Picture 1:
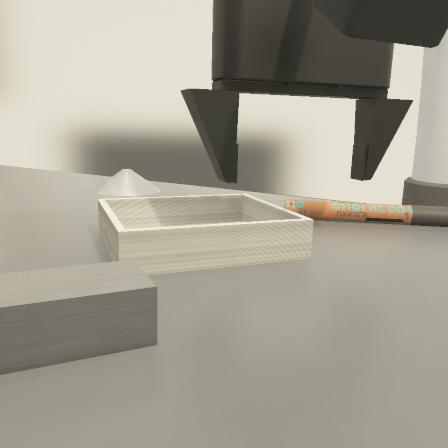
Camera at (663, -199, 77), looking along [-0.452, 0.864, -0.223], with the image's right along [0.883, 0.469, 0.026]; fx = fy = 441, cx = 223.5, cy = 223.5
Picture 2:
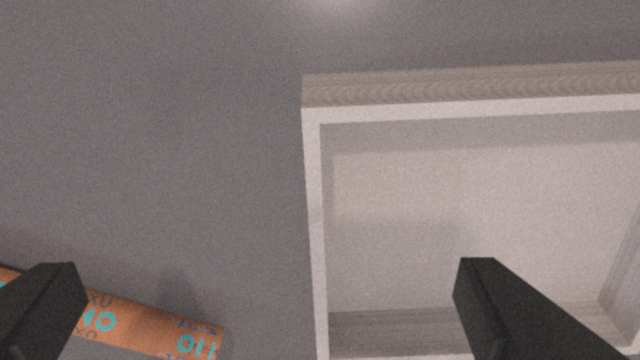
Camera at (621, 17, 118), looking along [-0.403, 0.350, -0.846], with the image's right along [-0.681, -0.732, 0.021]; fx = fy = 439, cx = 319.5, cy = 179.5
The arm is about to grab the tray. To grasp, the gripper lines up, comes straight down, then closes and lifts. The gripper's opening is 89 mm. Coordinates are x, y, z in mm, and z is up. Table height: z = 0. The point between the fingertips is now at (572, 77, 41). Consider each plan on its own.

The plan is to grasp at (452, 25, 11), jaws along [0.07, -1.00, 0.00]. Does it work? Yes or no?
No

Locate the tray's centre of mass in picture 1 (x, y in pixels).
(196, 233)

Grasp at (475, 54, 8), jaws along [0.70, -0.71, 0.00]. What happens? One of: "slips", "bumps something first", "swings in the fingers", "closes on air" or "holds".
holds

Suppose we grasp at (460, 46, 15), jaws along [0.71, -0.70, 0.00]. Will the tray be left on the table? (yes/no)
no

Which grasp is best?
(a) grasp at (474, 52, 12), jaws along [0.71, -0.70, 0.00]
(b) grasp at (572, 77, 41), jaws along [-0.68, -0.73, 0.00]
(a)

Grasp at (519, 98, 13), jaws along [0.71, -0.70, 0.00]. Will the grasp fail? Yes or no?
No

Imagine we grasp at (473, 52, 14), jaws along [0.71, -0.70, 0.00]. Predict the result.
It's held firmly, and lifts cleanly.

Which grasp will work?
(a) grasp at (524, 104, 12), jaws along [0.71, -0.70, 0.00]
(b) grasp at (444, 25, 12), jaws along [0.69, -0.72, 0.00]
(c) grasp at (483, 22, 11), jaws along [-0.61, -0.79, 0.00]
(c)
